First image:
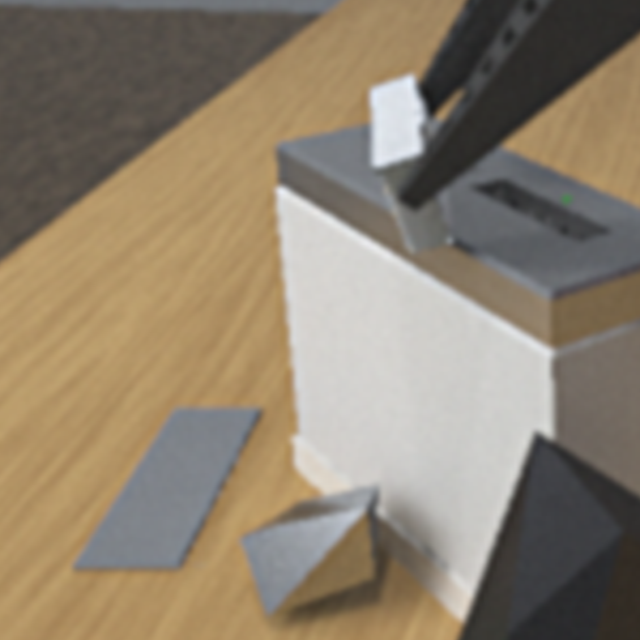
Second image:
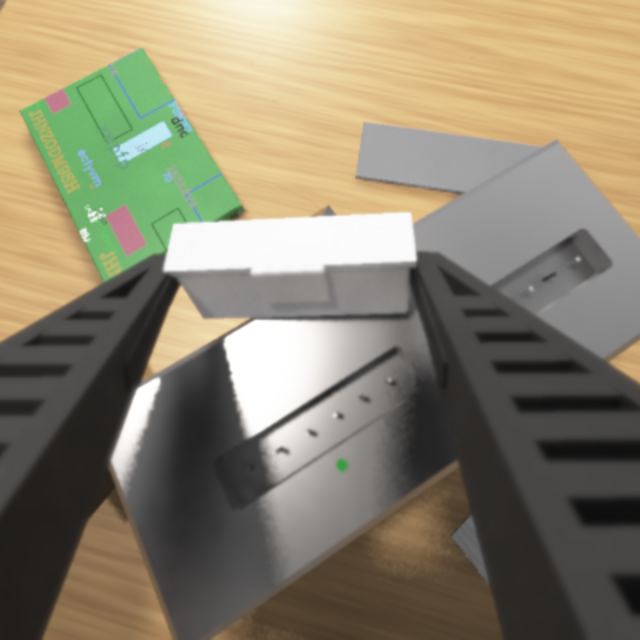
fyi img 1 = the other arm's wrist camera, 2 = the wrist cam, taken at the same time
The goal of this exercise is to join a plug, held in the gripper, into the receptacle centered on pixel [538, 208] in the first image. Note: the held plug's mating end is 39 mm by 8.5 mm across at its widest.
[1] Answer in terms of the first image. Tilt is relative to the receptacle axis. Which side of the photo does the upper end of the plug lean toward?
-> The left.
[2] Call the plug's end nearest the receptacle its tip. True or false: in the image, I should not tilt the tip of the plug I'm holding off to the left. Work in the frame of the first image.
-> False
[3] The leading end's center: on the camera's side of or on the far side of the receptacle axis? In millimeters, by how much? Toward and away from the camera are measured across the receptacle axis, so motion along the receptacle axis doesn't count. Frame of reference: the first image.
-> camera's side, 4 mm
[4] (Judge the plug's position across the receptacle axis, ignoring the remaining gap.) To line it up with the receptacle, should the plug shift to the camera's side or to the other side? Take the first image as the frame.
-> the other side
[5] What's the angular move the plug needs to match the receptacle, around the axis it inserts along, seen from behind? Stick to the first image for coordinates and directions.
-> 30 degrees counterclockwise
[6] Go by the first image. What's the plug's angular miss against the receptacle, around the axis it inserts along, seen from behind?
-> 30 degrees clockwise
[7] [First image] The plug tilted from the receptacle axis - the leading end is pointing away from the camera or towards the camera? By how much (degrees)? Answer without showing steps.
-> away, 6°
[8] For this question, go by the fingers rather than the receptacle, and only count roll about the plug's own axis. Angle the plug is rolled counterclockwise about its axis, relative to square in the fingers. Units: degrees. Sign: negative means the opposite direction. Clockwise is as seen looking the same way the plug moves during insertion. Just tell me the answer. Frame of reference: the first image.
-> -1
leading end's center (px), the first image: (428, 204)
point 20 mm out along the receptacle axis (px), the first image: (536, 115)
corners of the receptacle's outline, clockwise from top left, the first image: (467, 187), (502, 178), (615, 231), (578, 242)
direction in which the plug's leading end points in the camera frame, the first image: [0.26, 0.84, 0.47]
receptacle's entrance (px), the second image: (320, 424)
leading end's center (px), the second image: (303, 295)
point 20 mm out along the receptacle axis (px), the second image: (318, 431)
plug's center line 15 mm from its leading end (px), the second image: (292, 256)
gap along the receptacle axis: 3 mm
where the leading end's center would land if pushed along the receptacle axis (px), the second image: (304, 298)
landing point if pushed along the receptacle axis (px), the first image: (429, 219)
